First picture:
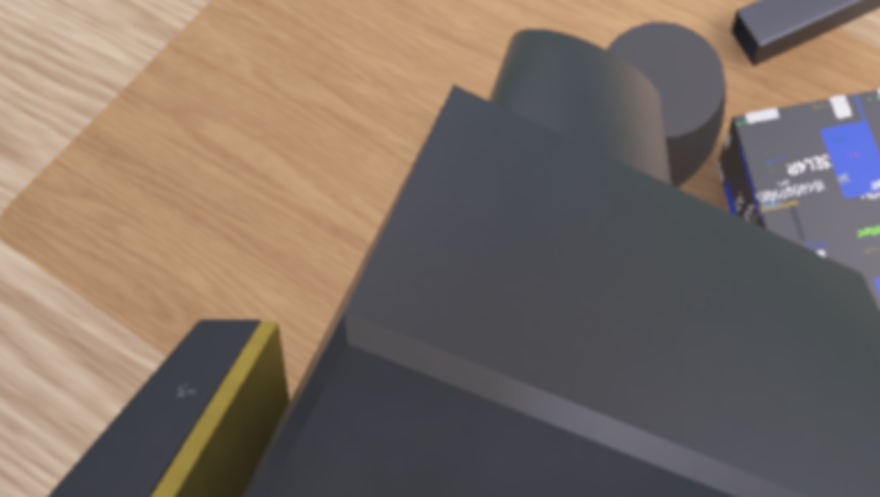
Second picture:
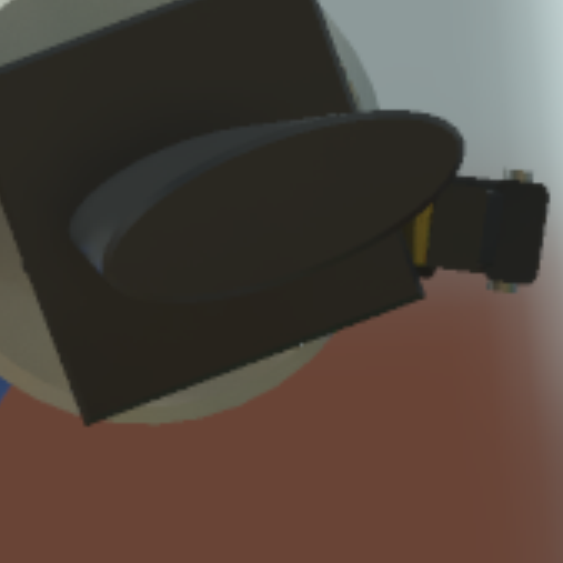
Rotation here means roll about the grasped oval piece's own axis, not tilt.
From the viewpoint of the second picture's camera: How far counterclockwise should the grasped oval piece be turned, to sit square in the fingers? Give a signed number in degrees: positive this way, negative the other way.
-28
